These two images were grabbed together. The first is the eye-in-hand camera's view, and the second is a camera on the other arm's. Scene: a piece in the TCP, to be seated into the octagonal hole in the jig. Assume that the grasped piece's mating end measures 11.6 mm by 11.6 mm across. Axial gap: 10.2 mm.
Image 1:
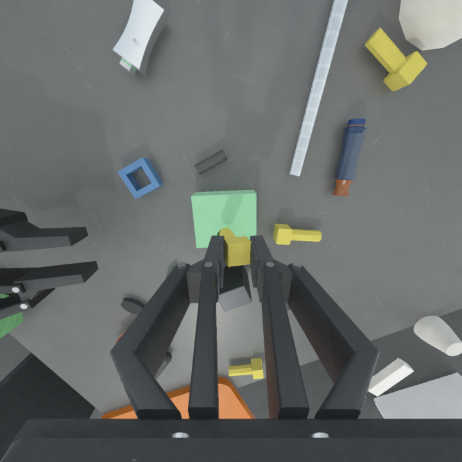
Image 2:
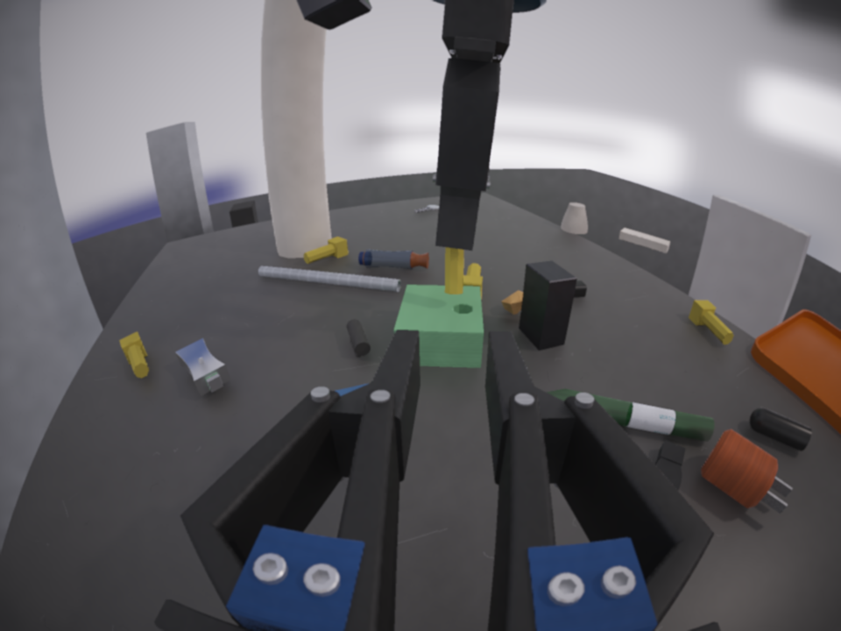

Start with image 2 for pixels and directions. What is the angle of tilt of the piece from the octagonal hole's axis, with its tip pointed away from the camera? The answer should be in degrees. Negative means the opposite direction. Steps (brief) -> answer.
If it were straight, the piece would be seen about 63° from end-on
It's seen about 77° from end-on
Its tail end leans 77 - 63 = 14° further from the camera, so its tip points nearer to the camera
Answer: -14
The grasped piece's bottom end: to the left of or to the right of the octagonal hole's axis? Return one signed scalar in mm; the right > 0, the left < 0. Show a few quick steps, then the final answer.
Tip at (453, 292), octagonal hole at (463, 308)
Gap along the axis ≈ 10.2 mm
Pushed straight in, it lands at (453, 306)
Its miss has a component of 9.4 px to the left
Scale that way ≈ 1.52 px/mm
Offset = 9.4 / 1.52 = 6.2 mm
Answer: -6.2
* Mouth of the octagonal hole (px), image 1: (223, 235)
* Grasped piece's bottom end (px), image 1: (225, 233)
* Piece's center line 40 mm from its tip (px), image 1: (236, 250)
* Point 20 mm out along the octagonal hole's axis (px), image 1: (222, 243)
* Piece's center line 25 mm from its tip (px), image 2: (454, 254)
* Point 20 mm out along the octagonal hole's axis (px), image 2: (463, 280)
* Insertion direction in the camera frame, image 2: [0.03, 0.86, 0.51]
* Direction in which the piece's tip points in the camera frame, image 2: [0.00, 0.96, 0.29]
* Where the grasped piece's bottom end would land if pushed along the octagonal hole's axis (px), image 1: (225, 229)
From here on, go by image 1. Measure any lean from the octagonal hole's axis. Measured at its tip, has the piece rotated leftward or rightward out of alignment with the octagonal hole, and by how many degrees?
Leftward, 14°
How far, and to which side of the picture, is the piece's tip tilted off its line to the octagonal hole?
14° to the left
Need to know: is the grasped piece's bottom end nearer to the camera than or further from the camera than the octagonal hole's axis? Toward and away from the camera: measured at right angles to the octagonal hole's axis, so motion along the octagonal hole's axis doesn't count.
Nearer
